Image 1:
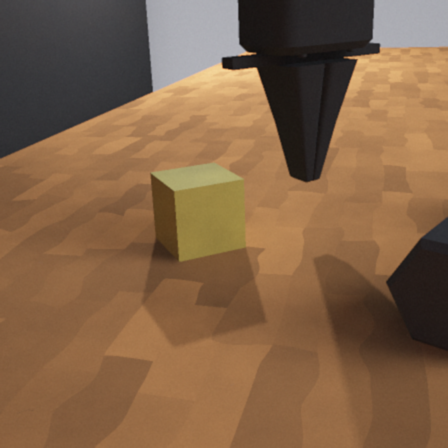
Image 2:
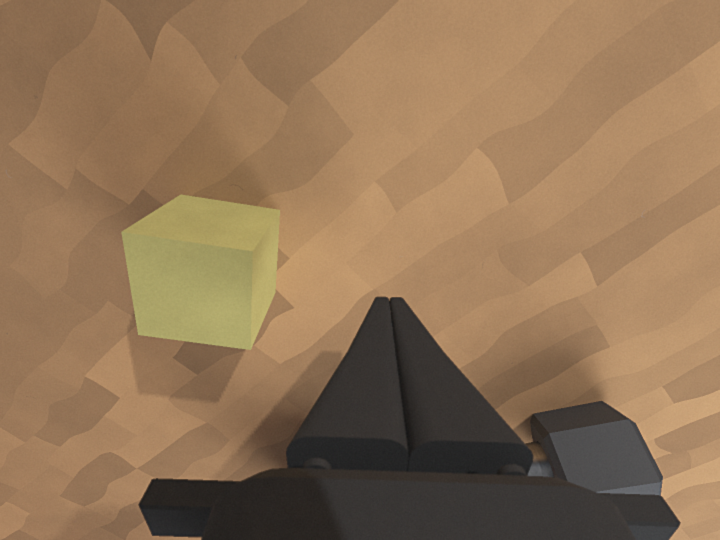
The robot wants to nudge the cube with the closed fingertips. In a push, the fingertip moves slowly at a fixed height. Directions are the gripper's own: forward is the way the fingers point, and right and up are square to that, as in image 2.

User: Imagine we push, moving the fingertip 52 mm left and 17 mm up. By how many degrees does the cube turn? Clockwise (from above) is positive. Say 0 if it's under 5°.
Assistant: -9
